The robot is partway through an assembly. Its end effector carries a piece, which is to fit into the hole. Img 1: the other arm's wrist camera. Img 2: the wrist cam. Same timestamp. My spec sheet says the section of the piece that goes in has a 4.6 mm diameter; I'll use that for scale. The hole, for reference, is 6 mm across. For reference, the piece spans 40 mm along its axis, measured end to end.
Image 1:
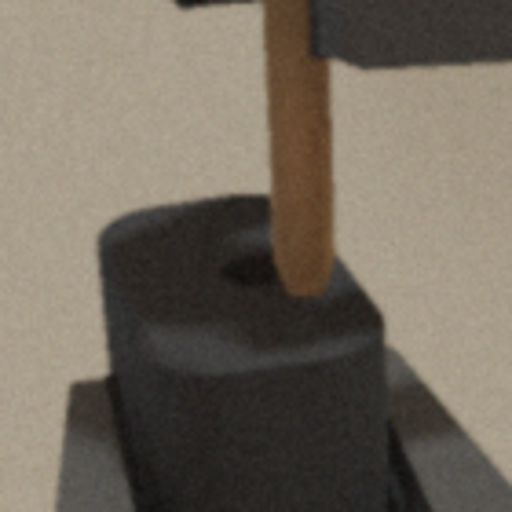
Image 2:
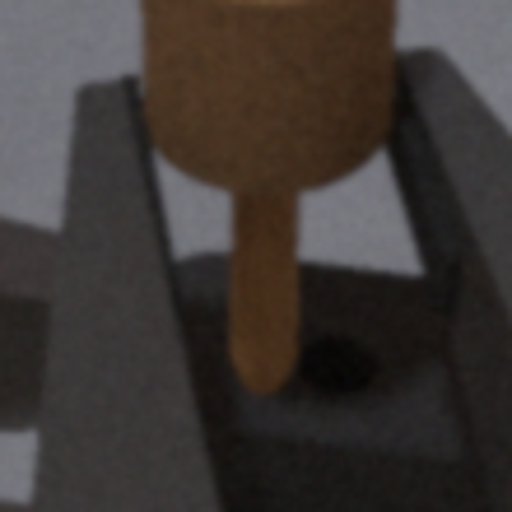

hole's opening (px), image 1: (258, 270)
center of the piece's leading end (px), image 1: (305, 288)
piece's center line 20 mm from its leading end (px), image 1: (296, 26)
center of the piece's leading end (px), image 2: (262, 378)
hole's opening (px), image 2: (337, 365)
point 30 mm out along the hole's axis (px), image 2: (352, 37)
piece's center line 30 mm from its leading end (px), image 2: (267, 50)
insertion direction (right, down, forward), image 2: [0.08, 0.73, 0.68]
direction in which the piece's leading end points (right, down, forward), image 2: [0.08, 0.73, 0.68]
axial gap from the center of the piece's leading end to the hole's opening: 0.2 mm
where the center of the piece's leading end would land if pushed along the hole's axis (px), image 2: (262, 379)
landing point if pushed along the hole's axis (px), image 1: (306, 290)
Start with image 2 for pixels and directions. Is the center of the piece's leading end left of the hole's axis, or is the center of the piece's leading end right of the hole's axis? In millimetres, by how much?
left, 5.2 mm
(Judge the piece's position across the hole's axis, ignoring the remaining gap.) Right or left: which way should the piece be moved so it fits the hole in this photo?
right
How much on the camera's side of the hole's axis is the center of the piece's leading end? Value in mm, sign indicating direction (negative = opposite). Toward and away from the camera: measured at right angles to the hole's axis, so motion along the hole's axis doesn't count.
+1.7
